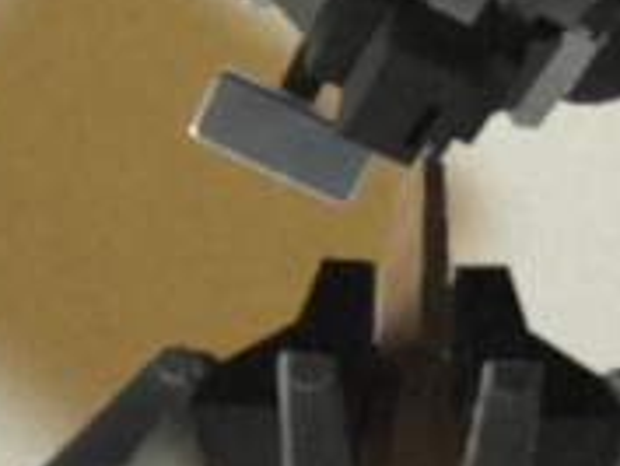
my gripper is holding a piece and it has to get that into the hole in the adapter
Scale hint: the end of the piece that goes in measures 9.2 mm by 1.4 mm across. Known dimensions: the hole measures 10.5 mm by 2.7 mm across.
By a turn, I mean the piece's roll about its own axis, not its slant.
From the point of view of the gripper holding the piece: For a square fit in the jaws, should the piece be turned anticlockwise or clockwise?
Anticlockwise
